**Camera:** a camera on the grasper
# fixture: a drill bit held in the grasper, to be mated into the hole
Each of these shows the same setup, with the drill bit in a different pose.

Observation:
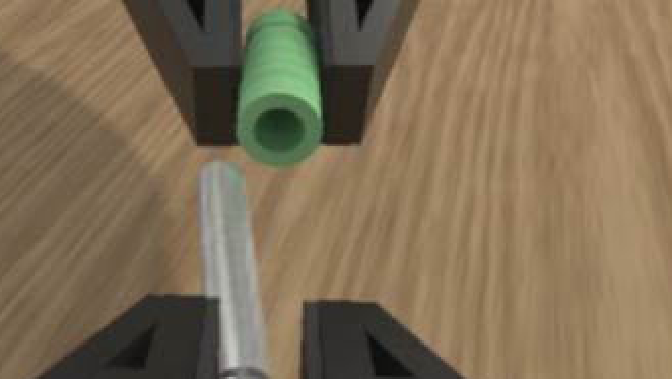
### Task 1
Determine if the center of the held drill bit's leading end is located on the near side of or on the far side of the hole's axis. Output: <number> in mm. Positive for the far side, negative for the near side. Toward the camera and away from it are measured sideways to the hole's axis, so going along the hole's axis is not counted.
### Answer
5.9

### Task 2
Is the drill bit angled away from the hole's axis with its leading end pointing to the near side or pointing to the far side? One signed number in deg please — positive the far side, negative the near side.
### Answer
-2

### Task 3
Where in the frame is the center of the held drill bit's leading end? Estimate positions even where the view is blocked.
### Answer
(220, 178)

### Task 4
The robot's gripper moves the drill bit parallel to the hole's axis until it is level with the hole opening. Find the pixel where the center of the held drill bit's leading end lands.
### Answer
(220, 173)

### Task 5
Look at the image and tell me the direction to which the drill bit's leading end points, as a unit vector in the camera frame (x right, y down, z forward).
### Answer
[-0.10, -0.45, 0.89]

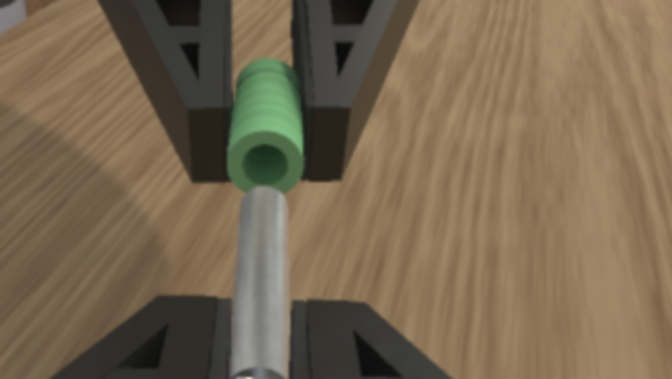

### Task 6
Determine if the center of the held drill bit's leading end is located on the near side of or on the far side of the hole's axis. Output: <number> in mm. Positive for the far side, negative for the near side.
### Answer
-0.1

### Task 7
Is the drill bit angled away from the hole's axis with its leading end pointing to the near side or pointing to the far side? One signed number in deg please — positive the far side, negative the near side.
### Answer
0

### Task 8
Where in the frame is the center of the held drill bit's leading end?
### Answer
(263, 205)

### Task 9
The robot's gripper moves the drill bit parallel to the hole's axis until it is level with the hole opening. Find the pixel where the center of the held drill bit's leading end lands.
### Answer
(265, 164)

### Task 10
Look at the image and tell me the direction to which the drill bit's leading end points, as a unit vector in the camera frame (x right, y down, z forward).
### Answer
[0.02, -0.35, 0.94]

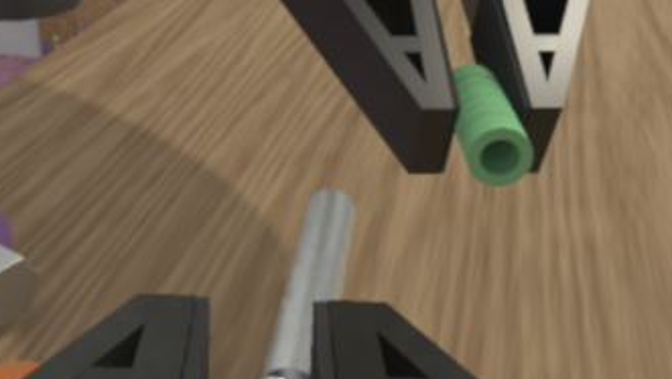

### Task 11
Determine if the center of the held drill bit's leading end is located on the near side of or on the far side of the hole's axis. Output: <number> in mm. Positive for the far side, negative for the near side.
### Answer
-15.0

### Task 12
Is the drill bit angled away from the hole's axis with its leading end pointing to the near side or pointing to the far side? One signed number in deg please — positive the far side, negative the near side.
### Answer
3

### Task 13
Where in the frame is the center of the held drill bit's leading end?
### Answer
(331, 207)

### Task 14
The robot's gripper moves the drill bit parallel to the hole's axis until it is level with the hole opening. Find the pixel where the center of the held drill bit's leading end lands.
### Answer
(322, 104)

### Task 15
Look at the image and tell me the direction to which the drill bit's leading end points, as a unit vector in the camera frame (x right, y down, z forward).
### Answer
[0.18, -0.34, 0.92]

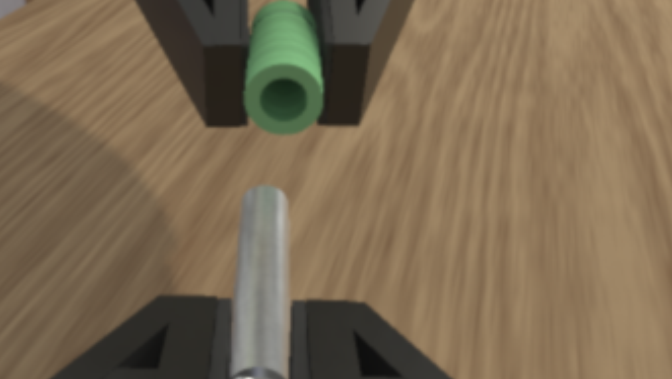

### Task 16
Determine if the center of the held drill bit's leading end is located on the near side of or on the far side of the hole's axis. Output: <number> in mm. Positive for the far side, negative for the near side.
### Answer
8.4

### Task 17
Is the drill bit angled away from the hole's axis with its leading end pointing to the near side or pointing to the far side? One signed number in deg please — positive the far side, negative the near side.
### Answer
0

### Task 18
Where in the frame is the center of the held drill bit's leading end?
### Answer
(264, 203)

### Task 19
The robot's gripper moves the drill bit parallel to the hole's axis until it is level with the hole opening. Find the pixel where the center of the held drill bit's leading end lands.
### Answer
(265, 163)

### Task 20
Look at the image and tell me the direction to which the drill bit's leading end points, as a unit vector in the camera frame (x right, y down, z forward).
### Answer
[0.02, -0.35, 0.94]

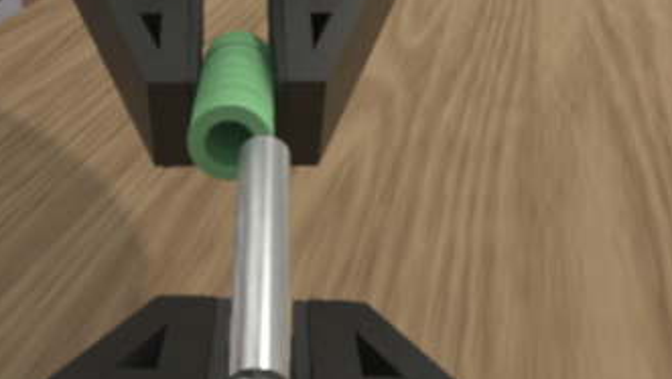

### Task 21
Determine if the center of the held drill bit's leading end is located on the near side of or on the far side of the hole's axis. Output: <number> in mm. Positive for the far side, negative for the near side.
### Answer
0.4

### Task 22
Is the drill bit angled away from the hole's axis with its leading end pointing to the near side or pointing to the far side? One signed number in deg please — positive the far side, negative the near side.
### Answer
-13

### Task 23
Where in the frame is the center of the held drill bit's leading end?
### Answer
(264, 151)

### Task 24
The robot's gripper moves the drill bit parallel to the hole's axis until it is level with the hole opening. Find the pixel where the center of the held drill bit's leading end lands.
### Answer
(264, 149)

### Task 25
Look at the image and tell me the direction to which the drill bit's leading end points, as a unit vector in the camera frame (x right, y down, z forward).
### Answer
[0.02, -0.55, 0.84]

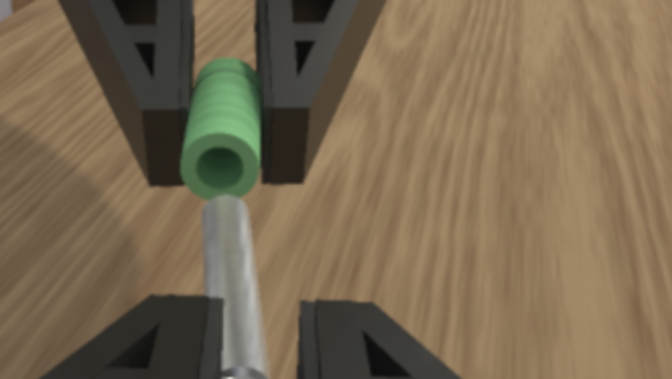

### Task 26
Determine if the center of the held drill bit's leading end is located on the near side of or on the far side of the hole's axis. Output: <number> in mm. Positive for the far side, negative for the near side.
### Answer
2.3

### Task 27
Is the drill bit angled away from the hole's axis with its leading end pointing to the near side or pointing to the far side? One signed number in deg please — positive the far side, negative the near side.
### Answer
3

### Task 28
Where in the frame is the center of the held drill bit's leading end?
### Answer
(225, 214)

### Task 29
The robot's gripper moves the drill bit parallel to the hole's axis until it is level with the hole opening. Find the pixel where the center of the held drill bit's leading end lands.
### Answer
(227, 186)

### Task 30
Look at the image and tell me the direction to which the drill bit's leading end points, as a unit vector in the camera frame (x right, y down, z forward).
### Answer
[-0.08, -0.31, 0.95]

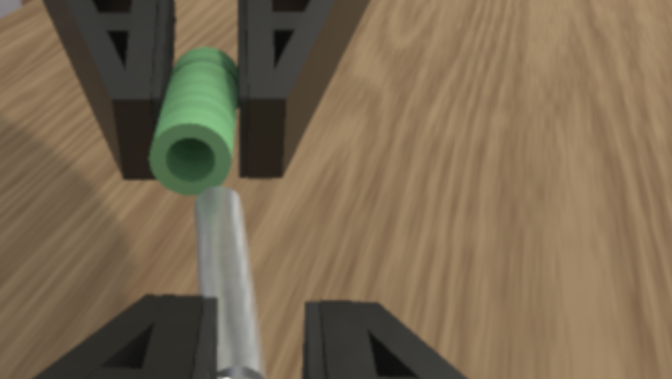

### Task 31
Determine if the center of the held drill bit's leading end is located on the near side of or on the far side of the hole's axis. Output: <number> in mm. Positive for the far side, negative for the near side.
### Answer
3.5

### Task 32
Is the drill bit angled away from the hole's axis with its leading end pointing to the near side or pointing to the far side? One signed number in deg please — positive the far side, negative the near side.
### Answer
1

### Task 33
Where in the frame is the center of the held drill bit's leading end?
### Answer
(217, 204)

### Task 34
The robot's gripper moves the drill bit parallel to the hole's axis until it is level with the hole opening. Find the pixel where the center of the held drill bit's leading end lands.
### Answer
(219, 192)

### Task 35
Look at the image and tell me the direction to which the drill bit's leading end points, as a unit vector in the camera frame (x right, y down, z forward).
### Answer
[-0.09, -0.35, 0.93]
